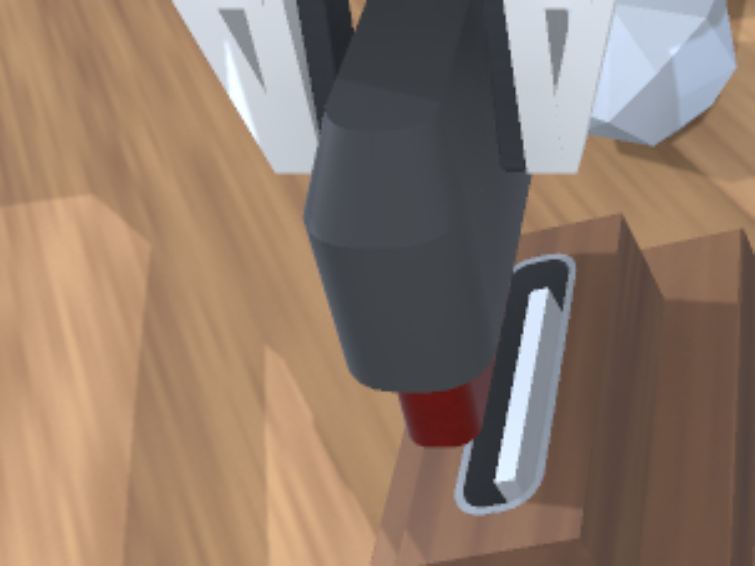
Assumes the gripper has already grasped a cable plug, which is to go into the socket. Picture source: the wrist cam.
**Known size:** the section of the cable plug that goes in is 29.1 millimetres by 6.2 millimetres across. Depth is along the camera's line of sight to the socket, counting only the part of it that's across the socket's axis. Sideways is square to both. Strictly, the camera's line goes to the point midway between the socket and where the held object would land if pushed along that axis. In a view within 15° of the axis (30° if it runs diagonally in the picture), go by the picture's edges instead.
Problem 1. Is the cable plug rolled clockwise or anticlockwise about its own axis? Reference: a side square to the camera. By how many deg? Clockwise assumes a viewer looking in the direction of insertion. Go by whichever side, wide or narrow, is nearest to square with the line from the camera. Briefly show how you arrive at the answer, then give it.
Across its bottom, its midline runs from [434, 325] to [503, 325]
Square to the camera, that would run from [434, 332] to [503, 318]
So it's rolled about 17° clockwise
=> 17° clockwise
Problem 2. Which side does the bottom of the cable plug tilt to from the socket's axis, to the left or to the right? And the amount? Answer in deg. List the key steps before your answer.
Bottom at [468, 325]
30 mm back along its center line: [411, 51]
If it were straight, that would be at [305, 67]
The difference has a component of 97.9 px to the right
At about 13.19 px/mm, that's 97.9 / 13.19 = 7.4 mm
Its tail end leans asin(7.4 / 30) = 14° that way, so its bottom points to the left
=> 14° left
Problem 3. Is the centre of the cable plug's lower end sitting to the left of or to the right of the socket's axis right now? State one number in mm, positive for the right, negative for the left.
-1.5
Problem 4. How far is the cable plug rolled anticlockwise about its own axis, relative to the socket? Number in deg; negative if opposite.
1
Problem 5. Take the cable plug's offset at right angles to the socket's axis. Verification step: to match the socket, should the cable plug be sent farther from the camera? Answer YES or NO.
NO
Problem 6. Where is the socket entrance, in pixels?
[519, 373]
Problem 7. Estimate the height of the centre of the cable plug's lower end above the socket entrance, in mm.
4.9
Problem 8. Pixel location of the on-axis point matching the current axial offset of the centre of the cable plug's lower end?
[497, 338]
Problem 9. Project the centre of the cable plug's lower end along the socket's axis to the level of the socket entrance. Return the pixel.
[490, 360]
